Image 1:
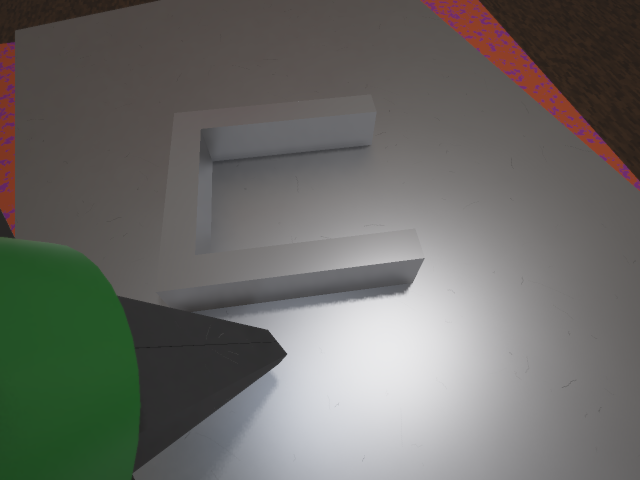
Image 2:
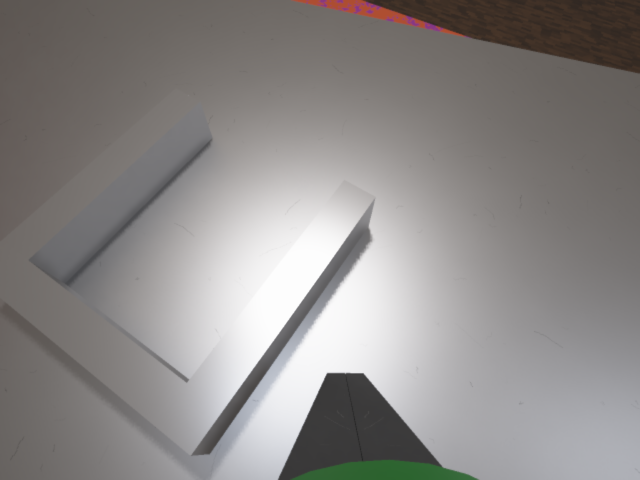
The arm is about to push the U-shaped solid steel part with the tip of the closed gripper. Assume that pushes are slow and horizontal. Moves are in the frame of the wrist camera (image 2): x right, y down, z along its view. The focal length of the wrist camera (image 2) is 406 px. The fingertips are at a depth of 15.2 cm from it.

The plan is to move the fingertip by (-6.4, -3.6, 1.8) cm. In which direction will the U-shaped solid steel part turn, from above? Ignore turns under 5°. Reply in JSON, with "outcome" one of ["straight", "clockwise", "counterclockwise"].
{"outcome": "straight"}

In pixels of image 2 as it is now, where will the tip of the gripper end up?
(189, 277)

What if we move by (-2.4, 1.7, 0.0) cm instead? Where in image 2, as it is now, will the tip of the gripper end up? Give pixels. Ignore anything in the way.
(280, 424)

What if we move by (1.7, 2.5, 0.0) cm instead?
(390, 444)

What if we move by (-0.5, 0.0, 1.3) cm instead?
(331, 366)

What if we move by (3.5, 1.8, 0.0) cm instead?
(438, 426)
